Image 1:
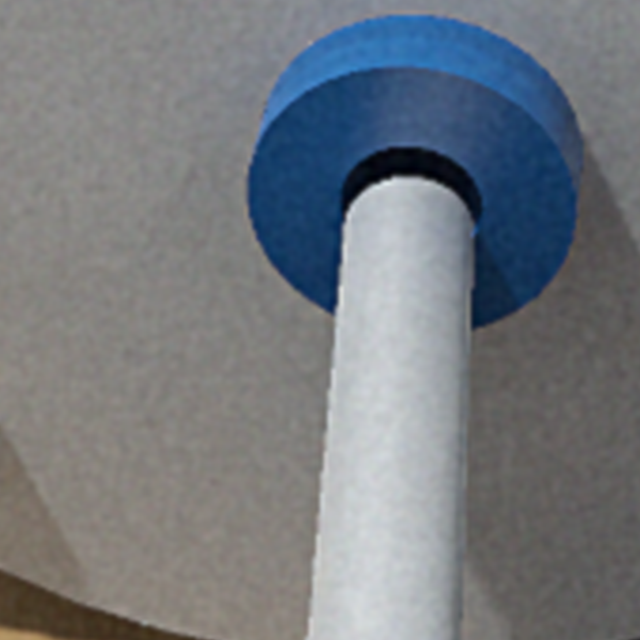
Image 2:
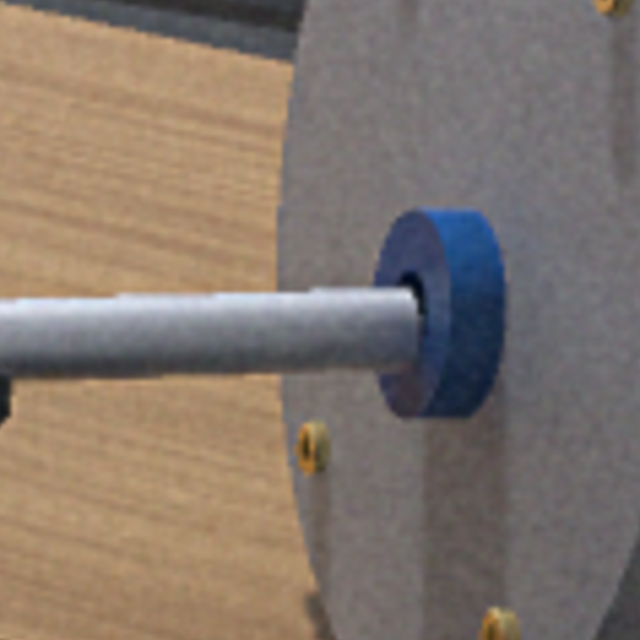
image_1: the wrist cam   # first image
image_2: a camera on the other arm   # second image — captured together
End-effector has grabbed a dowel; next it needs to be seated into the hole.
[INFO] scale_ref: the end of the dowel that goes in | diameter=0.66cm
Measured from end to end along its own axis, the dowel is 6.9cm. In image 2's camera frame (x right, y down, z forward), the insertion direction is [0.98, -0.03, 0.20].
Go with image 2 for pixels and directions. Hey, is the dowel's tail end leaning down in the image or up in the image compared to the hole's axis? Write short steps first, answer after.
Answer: Tip at (402, 329)
30 mm back along its center line: (60, 340)
If it were straight, that would be at (51, 327)
The difference has a component of 12.1 px down in the image
At about 12.59 px/mm, that's 12.1 / 12.59 = 1.0 mm
Its tail end leans asin(1.0 / 30) = 2° that way, so its tip points up in the image
Answer: down

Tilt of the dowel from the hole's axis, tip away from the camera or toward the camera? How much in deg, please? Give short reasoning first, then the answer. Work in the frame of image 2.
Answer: If it were straight, the dowel would be seen about 68° from end-on
It's seen about 64° from end-on
Its tail end leans 68 - 64 = 4° toward the camera, so its tip points away from the camera
Answer: away, 4 deg

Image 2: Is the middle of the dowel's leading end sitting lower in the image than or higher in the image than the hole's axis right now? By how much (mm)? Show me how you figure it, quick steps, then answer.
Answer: Tip at (402, 329), hole at (409, 314)
Gap along the axis ≈ 0.4 mm
Pushed straight in, it lands at (406, 329)
Its miss has a component of 14.7 px down in the image
Scale that way ≈ 12.34 px/mm
Offset = 14.7 / 12.34 = 1.2 mm
Answer: lower, 1.2 mm
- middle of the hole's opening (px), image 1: (411, 205)
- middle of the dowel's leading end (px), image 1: (409, 229)
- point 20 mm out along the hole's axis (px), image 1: (360, 466)
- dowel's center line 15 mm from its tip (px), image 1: (397, 424)
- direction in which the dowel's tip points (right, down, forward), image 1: [-0.02, -0.49, 0.87]
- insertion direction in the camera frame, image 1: [0.06, -0.48, 0.87]
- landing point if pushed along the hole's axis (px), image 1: (409, 225)
